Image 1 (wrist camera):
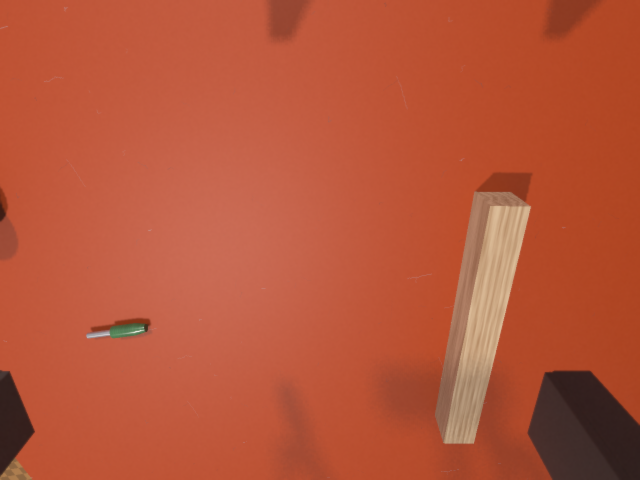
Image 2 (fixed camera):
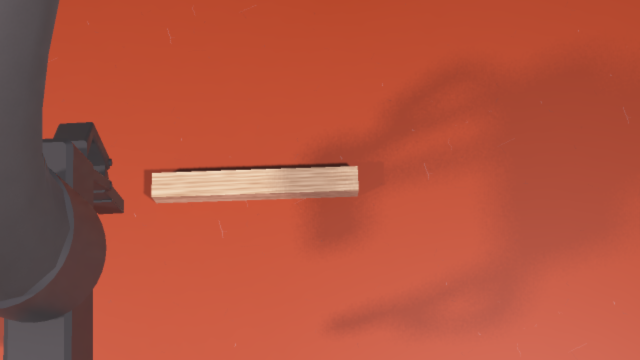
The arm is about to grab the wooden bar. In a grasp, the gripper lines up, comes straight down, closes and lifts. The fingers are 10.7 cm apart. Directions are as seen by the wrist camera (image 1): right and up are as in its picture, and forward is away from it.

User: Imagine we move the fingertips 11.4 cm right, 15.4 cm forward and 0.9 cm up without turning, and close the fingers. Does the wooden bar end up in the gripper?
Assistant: Yes

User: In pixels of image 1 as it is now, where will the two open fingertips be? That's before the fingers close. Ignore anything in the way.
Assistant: (407, 282) and (590, 282)

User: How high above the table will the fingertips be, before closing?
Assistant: 1.3 cm
